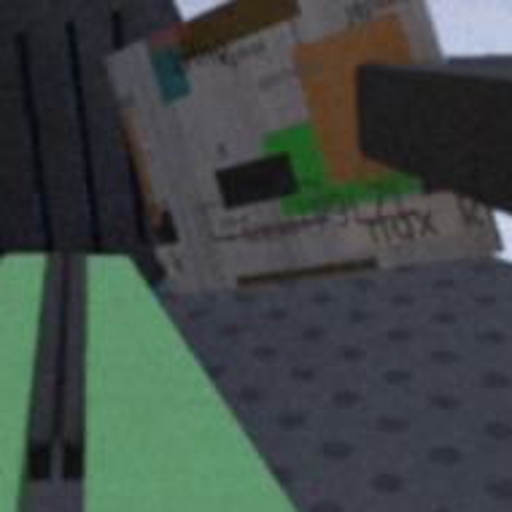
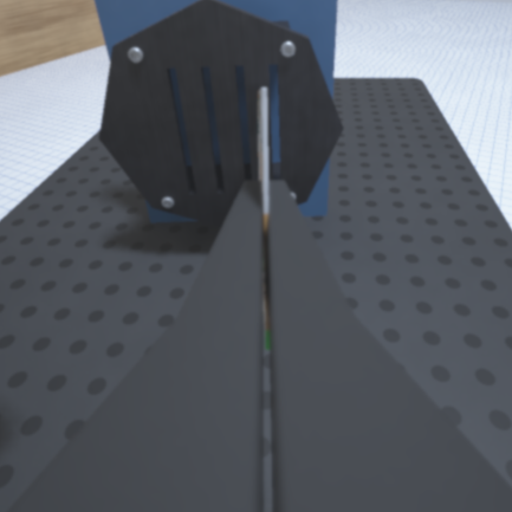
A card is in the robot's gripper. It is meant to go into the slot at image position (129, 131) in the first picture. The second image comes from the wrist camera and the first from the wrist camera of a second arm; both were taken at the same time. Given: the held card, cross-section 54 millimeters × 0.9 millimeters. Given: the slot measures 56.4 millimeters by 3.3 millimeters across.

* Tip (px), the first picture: [140, 175]
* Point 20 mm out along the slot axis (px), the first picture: [184, 144]
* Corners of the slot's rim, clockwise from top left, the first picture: [109, 12], [121, 9], [148, 243], [137, 248]
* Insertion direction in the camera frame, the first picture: [-0.58, -0.12, 0.80]
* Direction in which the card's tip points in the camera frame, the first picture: [-0.54, 0.22, 0.81]
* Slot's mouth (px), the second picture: [275, 133]
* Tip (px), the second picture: [259, 161]
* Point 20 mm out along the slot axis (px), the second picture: [277, 156]
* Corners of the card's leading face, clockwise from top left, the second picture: [257, 95], [259, 95], [261, 222], [259, 223]
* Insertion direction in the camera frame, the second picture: [-0.03, -0.57, 0.82]
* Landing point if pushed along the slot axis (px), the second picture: [259, 148]
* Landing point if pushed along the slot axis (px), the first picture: [109, 166]
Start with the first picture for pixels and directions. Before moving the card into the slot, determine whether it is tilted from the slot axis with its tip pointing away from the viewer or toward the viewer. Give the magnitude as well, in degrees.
Away, 7°
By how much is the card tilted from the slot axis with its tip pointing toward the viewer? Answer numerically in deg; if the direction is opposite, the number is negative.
-7
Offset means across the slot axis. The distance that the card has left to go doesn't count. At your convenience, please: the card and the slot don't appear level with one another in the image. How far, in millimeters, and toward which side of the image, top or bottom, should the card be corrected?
Toward the top, 9.0 mm
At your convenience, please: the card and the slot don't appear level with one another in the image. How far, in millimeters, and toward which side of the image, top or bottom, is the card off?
Toward the bottom, 9.0 mm
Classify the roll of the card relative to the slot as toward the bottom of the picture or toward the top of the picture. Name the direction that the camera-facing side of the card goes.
Up
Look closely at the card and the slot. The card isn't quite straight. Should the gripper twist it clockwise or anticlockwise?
anticlockwise
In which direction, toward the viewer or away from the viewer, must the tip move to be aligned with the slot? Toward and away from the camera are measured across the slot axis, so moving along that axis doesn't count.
Away
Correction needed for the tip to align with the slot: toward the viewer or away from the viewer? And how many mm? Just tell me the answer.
Away, 3.2 mm
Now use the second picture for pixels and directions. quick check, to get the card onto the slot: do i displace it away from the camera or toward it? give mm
toward the camera, 6.8 mm
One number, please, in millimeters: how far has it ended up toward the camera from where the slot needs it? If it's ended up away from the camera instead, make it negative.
-6.8 mm
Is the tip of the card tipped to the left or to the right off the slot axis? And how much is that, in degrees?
Left, 2°
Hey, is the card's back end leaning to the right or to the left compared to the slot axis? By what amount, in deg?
Right, 2°
